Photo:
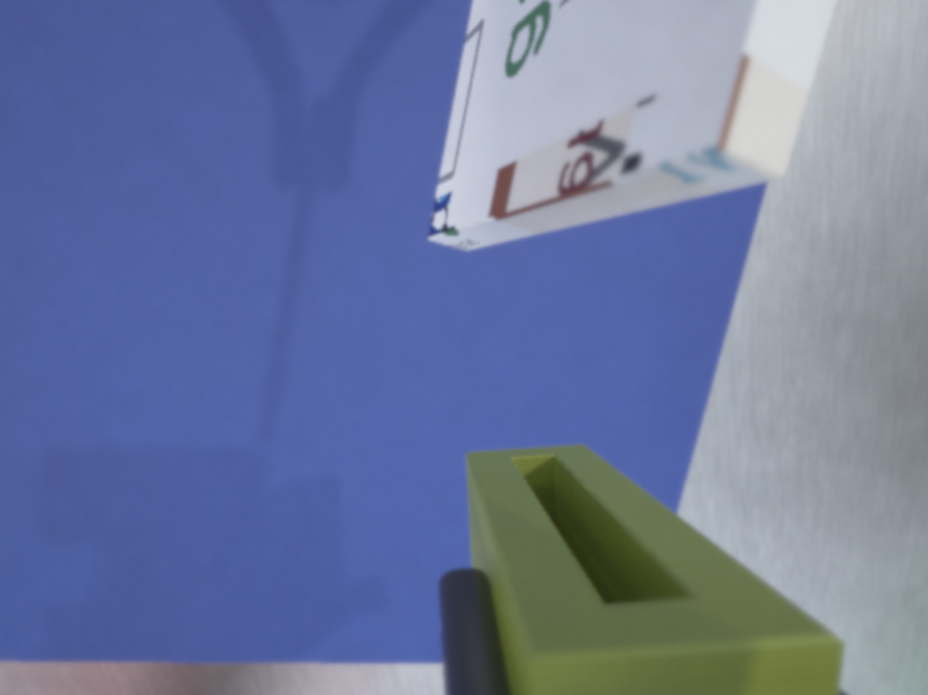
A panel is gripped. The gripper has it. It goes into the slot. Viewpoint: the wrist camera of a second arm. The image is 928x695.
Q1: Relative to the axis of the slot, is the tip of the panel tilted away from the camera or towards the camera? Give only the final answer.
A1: towards

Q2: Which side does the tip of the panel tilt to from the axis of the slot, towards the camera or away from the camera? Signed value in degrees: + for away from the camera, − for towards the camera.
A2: -7

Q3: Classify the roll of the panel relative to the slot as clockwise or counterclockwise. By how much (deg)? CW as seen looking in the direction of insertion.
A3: counterclockwise, 20 degrees

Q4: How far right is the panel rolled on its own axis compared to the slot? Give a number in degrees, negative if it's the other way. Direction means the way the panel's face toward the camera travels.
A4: 20

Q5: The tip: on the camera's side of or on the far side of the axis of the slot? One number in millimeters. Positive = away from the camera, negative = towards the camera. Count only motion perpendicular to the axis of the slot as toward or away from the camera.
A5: -2.2

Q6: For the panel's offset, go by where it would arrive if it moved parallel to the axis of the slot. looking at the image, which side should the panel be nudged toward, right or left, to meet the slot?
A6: right

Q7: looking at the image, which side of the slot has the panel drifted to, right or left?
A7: left

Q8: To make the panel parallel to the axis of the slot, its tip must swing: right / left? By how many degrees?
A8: right, 14 degrees

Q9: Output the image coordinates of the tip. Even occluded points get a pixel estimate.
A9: [541, 220]

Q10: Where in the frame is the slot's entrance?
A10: [570, 502]

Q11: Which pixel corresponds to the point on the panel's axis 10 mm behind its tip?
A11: [571, 86]

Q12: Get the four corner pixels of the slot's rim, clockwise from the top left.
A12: [511, 457], [553, 454], [694, 596], [605, 603]

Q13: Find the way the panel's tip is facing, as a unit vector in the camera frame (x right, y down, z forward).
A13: [-0.20, 0.96, 0.19]

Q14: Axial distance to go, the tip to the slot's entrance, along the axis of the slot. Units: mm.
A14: 24.8 mm

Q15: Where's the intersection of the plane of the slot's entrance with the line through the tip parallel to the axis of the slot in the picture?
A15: [547, 509]

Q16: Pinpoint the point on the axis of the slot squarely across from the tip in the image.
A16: [568, 221]

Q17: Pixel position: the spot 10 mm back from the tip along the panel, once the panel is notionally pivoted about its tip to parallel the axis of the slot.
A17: [539, 80]
